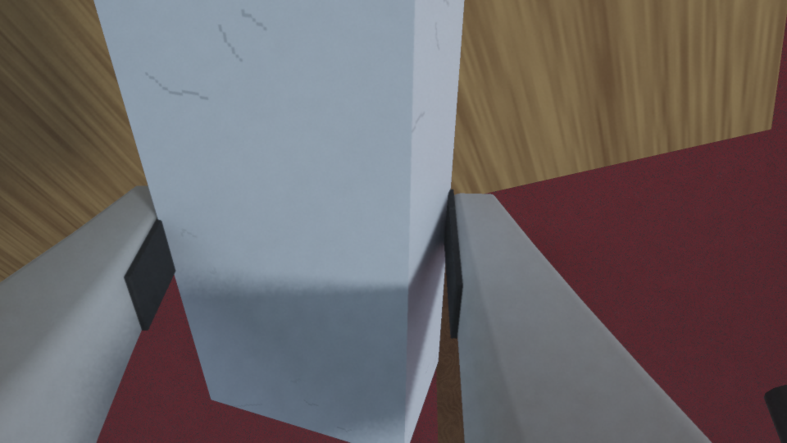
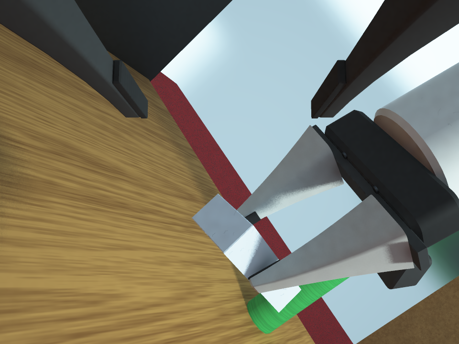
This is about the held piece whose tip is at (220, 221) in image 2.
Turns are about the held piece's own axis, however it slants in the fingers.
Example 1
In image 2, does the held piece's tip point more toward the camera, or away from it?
toward
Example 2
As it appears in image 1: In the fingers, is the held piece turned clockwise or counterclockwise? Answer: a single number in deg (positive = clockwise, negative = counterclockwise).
17
